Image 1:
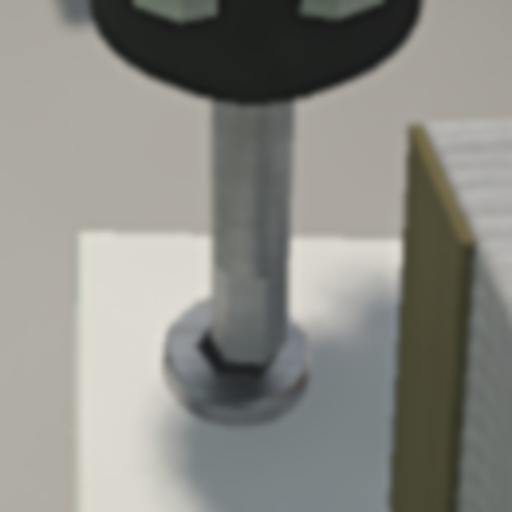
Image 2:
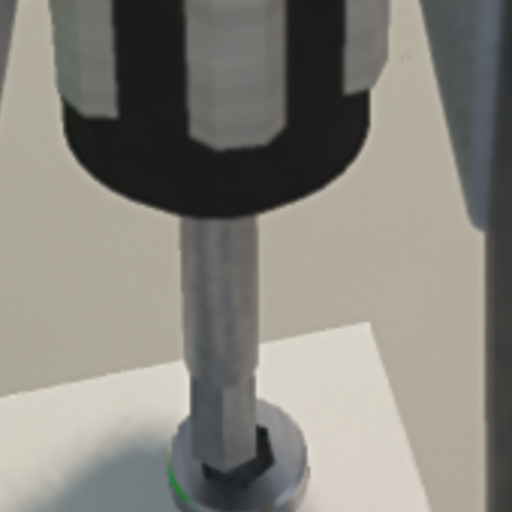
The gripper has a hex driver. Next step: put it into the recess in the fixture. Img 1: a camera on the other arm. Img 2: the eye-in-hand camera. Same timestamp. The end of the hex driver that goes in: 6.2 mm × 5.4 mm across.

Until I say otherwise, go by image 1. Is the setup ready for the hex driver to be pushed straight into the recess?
Not yet. Swing the hex driver's rear end 5° to the right and 4° nearer to the camera, pivoting on its leading end. Twist it 10° anticlockwise, as seen from its rear end. Shift the hex driver 0.8 mm to the left and 0.9 mm further from the camera. Then push it straight in.
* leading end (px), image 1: (249, 341)
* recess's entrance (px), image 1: (238, 347)
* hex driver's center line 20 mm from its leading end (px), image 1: (252, 156)
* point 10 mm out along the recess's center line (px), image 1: (249, 268)
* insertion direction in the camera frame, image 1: [0.00, 0.64, 0.77]
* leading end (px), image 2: (223, 445)
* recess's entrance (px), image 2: (236, 452)
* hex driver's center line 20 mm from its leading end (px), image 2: (219, 264)
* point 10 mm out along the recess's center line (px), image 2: (225, 375)
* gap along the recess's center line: 2.1 mm
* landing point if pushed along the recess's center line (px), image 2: (226, 461)
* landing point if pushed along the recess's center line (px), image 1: (246, 357)
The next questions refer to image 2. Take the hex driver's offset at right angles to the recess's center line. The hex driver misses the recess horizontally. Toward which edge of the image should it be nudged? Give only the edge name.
right
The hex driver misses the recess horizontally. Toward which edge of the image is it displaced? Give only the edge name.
left
